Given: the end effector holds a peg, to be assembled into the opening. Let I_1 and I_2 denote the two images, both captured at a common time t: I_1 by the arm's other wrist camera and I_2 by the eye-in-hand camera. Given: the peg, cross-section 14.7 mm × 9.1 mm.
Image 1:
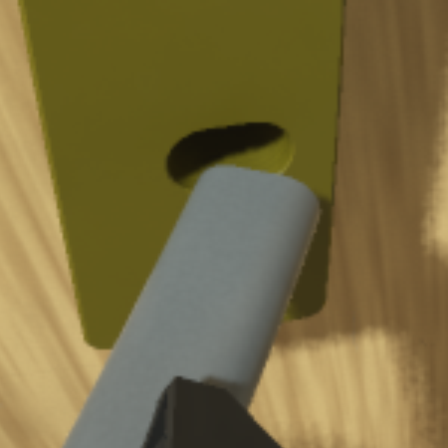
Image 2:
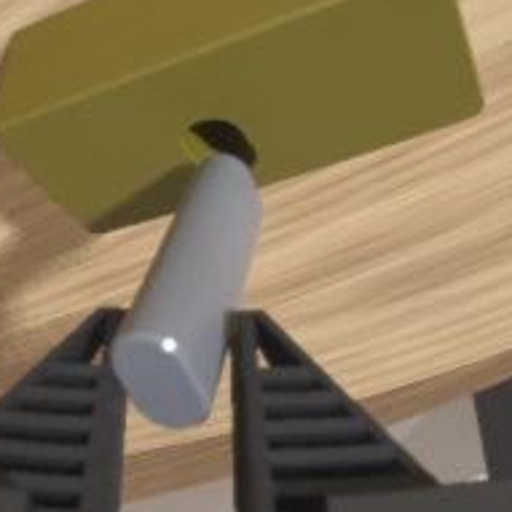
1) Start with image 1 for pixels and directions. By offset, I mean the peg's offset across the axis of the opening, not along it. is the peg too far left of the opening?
no
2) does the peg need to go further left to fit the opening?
yes
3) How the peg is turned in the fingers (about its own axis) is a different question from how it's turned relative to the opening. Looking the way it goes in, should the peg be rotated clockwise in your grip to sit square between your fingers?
Yes
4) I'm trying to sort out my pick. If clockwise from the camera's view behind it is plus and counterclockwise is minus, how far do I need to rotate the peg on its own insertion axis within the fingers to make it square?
26°
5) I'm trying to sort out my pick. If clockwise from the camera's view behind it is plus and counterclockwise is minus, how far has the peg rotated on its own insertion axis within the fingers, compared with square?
-26°
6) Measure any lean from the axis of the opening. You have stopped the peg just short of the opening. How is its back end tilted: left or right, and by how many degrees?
Left, 28°
